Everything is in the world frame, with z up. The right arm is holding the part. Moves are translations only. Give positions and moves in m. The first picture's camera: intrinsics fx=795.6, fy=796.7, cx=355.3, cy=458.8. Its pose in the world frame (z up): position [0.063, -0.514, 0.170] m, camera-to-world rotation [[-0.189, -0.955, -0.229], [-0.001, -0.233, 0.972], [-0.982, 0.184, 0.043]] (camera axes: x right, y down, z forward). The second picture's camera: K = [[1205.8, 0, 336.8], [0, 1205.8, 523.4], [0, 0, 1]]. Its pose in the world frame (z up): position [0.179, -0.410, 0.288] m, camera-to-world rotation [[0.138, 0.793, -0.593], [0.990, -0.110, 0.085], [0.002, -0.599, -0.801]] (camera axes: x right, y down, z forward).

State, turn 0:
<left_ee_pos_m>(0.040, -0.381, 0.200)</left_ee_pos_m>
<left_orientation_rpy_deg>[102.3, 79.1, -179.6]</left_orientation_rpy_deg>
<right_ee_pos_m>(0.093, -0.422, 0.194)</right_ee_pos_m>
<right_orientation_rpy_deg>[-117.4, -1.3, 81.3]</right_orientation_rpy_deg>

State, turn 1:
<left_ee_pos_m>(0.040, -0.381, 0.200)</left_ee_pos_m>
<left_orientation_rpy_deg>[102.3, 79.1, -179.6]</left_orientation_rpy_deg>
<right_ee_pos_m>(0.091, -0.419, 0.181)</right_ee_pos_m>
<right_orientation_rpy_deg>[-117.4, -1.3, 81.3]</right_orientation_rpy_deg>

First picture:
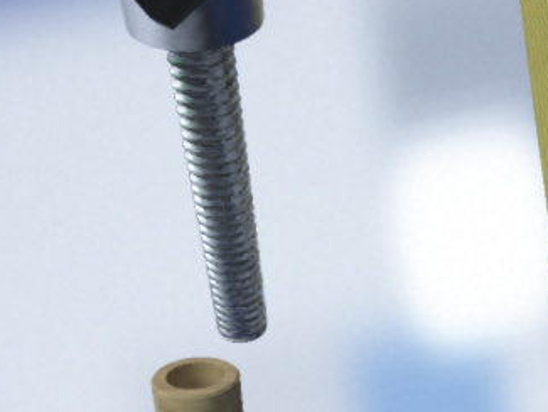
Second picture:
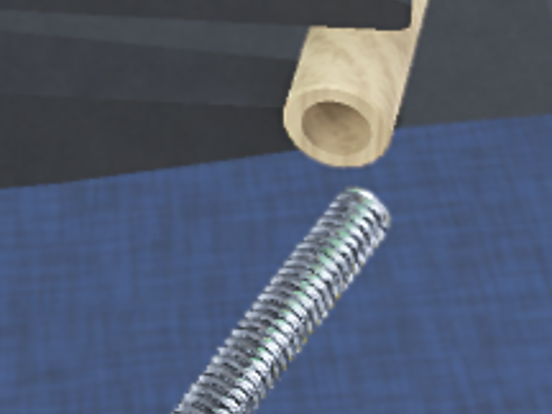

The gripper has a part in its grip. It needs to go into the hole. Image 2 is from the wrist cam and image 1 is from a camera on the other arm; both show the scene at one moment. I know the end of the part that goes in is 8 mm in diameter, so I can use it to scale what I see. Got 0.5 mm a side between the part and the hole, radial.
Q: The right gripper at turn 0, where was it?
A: (0.093, -0.422, 0.194)
